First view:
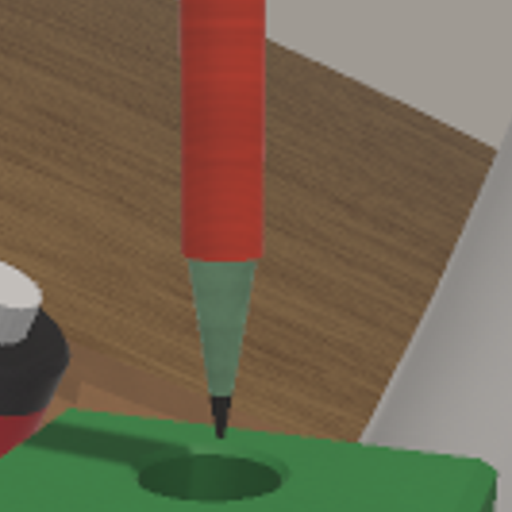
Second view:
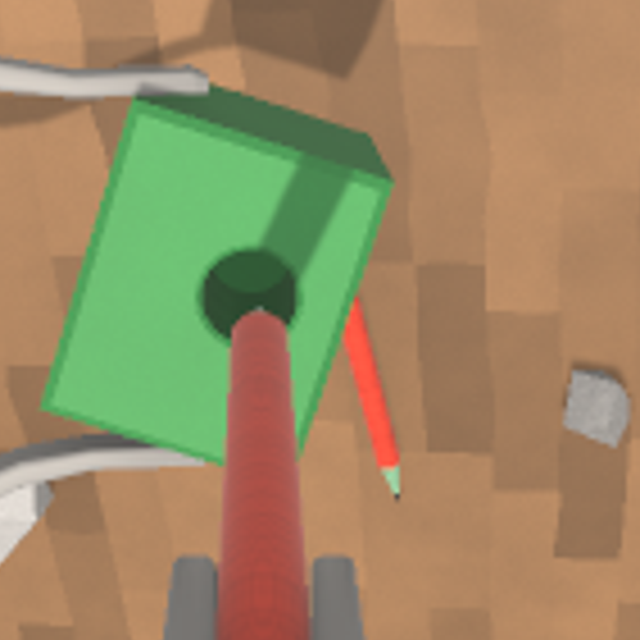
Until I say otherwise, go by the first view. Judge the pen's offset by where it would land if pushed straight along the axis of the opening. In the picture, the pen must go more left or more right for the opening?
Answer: More left

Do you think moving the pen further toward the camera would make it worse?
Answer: No

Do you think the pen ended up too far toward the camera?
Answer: No
